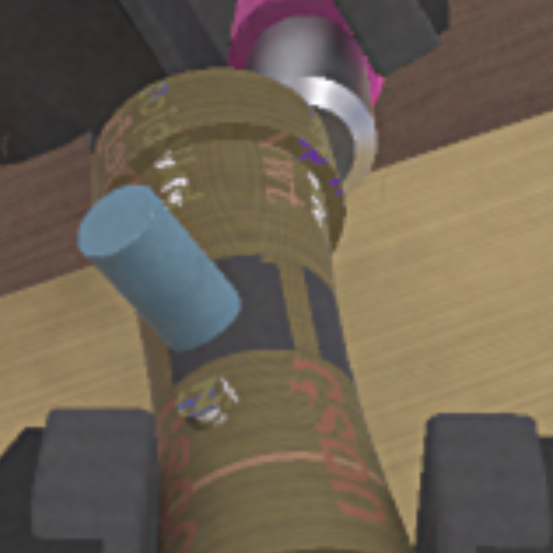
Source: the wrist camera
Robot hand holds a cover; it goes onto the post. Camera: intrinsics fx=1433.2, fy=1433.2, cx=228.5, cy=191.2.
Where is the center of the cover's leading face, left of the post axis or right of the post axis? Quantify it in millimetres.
left, 8.5 mm
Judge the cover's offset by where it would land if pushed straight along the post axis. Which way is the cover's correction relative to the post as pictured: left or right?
Right
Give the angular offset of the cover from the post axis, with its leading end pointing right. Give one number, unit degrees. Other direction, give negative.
-11
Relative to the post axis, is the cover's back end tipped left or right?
right
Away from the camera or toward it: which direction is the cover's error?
Away from the camera.
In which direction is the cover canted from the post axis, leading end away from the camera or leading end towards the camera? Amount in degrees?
towards, 17°
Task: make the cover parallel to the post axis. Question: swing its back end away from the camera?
no
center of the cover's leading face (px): (211, 166)
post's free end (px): (306, 151)
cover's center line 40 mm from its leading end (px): (276, 523)
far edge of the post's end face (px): (301, 197)
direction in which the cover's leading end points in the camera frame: [-0.12, -0.63, 0.77]
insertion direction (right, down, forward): [0.05, -0.37, 0.93]
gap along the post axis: 3.7 mm
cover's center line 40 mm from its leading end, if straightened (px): (173, 384)
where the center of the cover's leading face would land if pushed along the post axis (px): (213, 152)
